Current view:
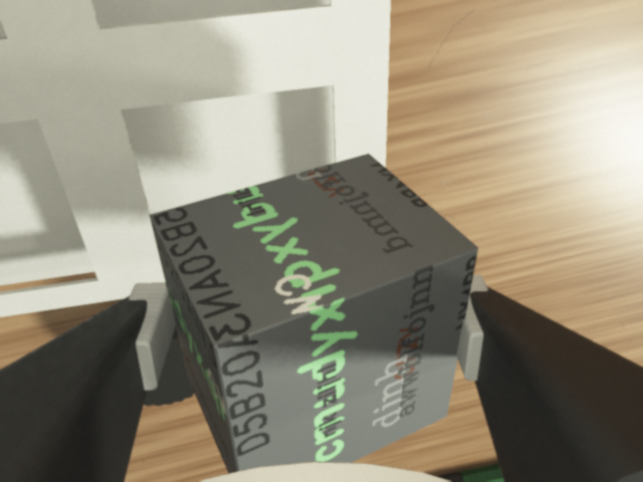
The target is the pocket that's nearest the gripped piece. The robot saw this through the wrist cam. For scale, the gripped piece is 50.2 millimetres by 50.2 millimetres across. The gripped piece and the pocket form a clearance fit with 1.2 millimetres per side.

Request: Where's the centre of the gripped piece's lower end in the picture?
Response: (273,270)

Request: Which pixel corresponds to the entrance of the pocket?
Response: (242,185)

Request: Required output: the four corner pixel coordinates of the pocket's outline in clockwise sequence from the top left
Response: (120,109), (333,84), (338,245), (165,271)

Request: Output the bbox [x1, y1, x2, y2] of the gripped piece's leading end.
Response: [148, 152, 368, 377]

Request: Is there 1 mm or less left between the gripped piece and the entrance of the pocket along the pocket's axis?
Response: no

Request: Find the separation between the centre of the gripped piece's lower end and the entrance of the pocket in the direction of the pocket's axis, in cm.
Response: 3.27 cm

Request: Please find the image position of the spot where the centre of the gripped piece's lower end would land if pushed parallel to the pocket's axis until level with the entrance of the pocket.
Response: (260,194)

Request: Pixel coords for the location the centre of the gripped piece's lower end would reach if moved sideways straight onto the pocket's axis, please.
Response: (253,261)

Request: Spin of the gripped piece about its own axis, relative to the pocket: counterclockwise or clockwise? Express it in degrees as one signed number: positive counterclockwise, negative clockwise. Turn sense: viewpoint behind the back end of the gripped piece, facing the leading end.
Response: -2

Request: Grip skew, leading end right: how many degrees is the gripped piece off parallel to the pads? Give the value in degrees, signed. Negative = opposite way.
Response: -25

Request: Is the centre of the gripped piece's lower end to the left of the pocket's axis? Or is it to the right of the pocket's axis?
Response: right

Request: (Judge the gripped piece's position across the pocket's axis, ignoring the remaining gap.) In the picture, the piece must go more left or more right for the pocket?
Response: More left

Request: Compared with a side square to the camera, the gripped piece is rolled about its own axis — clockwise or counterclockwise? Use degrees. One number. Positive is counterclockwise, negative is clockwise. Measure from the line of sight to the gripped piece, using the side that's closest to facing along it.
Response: -22

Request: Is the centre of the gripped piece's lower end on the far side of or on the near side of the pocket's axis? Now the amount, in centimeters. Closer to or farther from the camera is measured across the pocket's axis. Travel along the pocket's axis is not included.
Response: far side, 0.37 cm

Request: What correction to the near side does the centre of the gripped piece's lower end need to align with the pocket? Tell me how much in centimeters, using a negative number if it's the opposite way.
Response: 0.37

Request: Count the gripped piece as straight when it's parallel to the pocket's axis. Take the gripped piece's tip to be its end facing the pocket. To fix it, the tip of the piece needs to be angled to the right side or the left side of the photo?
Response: It needs to be angled to the right side.

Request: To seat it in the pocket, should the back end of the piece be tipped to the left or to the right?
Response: left

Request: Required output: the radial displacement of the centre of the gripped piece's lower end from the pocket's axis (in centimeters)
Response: 0.57 cm
